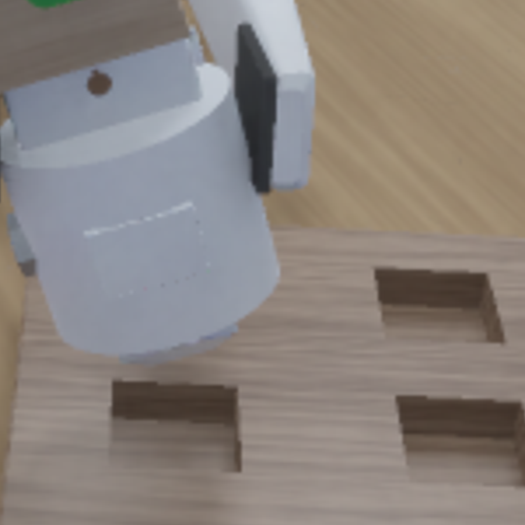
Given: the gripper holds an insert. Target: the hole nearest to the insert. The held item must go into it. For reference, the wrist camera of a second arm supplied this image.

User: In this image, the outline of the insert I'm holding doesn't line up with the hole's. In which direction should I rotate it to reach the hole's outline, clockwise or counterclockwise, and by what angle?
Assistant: Clockwise, 7°.

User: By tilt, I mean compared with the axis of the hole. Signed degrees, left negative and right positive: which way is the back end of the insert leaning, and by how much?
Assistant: -18°

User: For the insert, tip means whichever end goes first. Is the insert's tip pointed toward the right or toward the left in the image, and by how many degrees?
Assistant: Toward the right, 18°

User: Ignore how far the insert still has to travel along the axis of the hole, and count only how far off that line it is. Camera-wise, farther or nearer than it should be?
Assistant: Farther

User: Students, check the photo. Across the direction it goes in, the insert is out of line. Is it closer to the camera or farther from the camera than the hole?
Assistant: Farther
